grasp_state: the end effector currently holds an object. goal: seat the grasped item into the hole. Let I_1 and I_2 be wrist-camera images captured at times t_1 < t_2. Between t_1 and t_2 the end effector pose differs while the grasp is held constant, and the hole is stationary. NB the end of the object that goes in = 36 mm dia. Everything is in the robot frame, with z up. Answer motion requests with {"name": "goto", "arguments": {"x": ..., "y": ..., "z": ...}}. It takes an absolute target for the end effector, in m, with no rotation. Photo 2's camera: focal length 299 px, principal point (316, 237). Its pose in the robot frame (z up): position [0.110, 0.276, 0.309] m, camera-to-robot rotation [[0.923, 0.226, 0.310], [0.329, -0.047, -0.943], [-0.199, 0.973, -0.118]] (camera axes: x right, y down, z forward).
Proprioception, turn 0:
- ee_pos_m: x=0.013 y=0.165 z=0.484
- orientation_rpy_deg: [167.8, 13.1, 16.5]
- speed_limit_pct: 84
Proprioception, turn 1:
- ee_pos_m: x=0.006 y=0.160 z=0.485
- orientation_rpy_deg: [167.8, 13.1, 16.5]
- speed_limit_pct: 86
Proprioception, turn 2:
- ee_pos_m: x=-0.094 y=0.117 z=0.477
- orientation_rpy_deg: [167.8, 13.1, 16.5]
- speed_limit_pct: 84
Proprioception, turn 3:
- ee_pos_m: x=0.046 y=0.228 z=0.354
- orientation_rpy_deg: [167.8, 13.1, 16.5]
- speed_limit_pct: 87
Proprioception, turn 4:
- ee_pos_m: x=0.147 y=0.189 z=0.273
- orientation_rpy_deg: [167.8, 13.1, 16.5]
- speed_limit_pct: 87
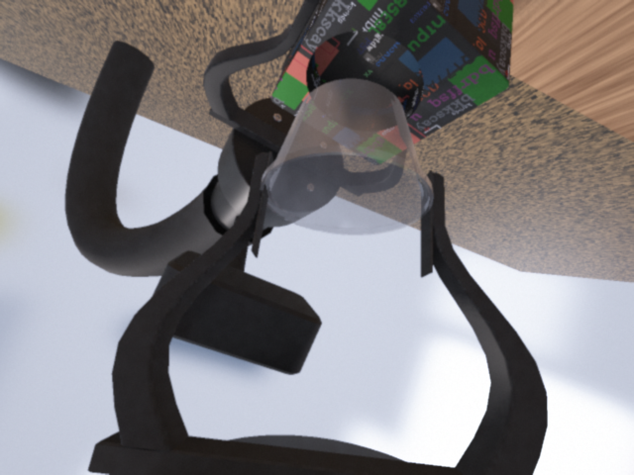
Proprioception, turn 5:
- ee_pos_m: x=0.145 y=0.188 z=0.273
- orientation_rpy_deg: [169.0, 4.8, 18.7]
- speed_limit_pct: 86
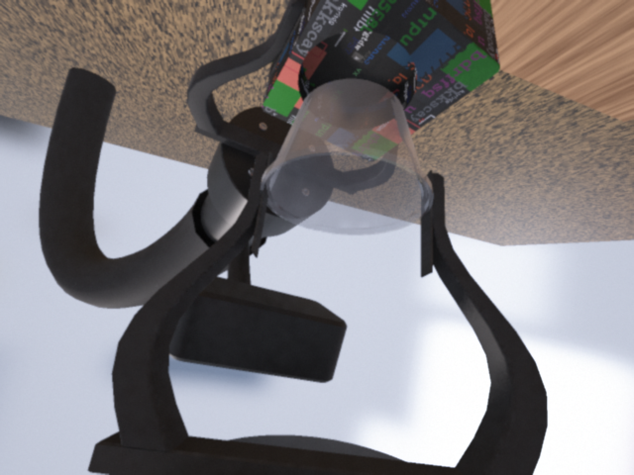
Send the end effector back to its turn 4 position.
{"name": "goto", "arguments": {"x": 0.147, "y": 0.189, "z": 0.273}}

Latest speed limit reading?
86%

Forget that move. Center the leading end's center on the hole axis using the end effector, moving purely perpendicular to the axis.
{"name": "goto", "arguments": {"x": 0.146, "y": 0.188, "z": 0.273}}

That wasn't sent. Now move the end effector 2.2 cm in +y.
{"name": "goto", "arguments": {"x": 0.145, "y": 0.210, "z": 0.273}}
